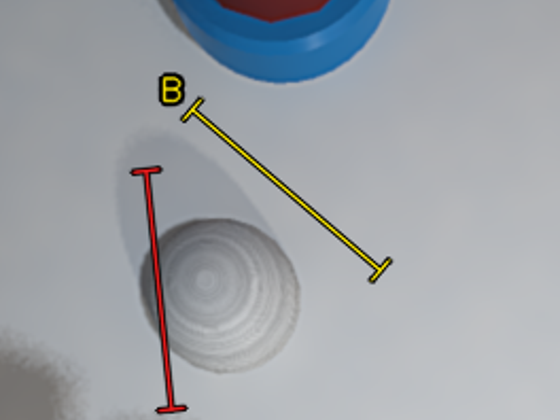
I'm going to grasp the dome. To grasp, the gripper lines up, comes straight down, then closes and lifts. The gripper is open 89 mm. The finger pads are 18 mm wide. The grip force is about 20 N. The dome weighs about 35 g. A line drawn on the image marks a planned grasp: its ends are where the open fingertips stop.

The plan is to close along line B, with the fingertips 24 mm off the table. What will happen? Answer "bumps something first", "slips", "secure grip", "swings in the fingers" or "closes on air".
closes on air
